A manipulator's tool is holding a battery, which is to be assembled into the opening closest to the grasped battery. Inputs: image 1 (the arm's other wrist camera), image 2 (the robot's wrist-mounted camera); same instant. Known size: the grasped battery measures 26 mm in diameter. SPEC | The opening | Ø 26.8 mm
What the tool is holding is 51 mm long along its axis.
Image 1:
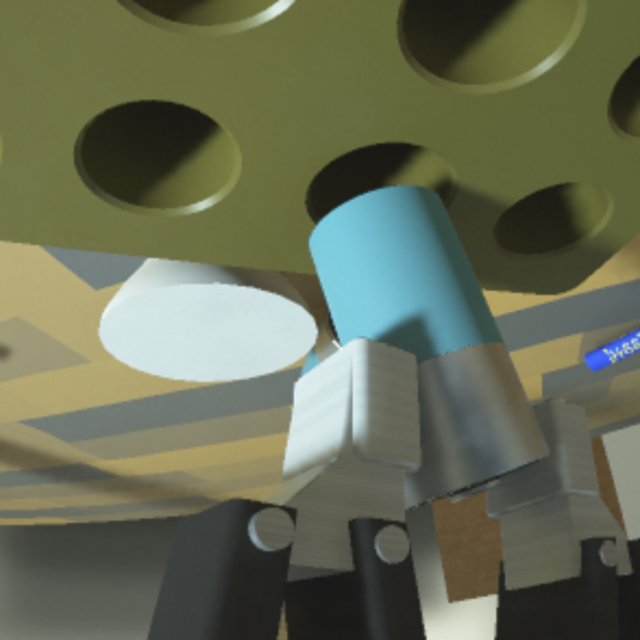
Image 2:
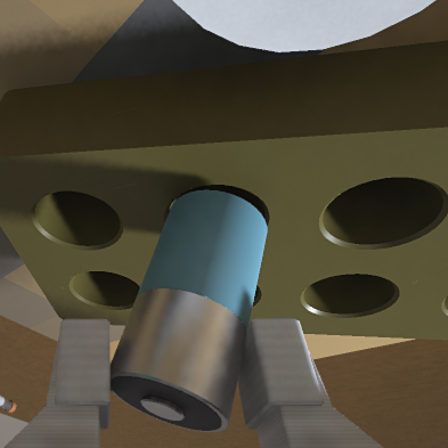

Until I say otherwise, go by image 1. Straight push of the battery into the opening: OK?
No. Swing the battery's tail end 10° to the left and 8° nearer to the camera, pivoting on its tip. Move the battery 2 mm to the right and 3 mm nearer to the camera. Then guide it straight in.
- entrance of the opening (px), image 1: [382, 196]
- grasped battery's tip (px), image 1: [376, 225]
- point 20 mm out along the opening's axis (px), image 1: [400, 288]
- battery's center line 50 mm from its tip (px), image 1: [475, 485]
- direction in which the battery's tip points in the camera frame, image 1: [-0.31, -0.85, 0.44]
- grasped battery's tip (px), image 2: [216, 223]
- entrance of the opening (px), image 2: [215, 220]
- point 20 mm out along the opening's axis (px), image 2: [215, 280]
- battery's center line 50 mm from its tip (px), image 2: [163, 404]
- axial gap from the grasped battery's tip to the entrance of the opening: 4 mm
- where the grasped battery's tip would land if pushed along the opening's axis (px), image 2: [216, 211]
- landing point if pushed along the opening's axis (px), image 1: [372, 207]
